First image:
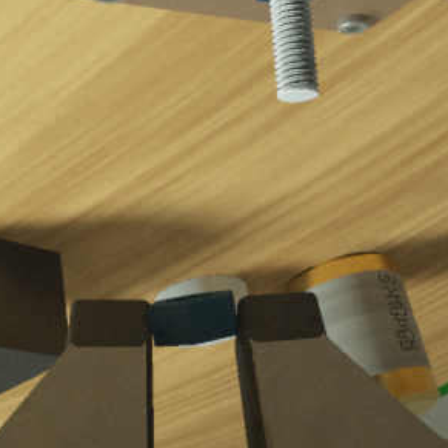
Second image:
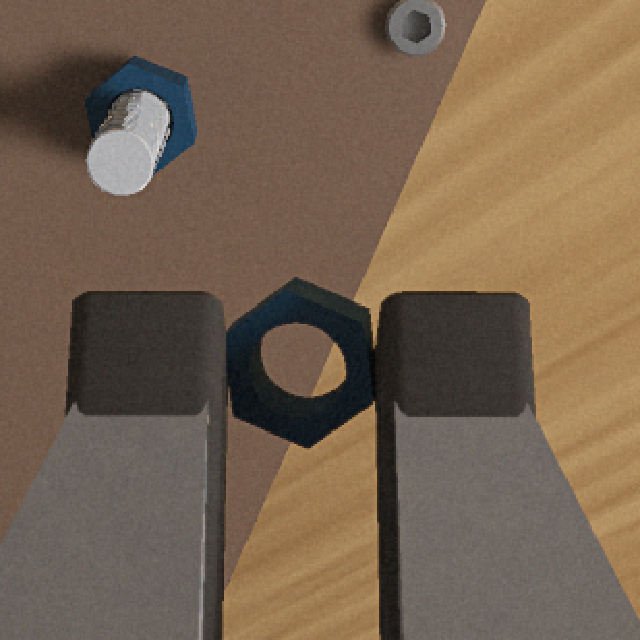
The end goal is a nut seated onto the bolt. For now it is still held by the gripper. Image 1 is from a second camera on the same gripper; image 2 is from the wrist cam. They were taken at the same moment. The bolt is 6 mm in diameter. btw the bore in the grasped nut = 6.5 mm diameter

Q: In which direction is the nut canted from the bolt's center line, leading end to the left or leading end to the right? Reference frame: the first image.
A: left
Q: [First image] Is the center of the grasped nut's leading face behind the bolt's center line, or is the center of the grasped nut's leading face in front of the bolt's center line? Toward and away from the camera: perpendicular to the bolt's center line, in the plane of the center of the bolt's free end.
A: in front
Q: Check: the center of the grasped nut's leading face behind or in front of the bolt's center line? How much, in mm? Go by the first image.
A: in front, 8.6 mm
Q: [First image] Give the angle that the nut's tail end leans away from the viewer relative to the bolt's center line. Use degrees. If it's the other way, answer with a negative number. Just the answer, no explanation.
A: 8
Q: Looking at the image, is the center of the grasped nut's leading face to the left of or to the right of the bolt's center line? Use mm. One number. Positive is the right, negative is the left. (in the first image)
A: -15.0
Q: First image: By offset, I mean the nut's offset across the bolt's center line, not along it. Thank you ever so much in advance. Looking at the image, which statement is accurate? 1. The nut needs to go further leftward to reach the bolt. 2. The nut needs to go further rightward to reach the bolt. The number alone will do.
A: 2
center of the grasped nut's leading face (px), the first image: (191, 297)
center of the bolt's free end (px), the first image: (298, 96)
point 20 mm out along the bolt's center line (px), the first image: (310, 240)
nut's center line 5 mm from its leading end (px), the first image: (197, 337)
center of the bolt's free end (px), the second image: (119, 163)
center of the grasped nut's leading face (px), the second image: (306, 352)
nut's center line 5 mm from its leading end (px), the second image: (297, 370)
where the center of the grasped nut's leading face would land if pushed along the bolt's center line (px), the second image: (305, 239)
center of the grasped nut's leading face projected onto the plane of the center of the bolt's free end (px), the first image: (184, 85)
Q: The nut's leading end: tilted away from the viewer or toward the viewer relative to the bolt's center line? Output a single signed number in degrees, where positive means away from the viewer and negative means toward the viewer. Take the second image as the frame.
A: 6
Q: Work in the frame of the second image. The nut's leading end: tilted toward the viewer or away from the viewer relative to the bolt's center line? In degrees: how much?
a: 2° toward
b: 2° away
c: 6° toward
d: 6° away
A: d
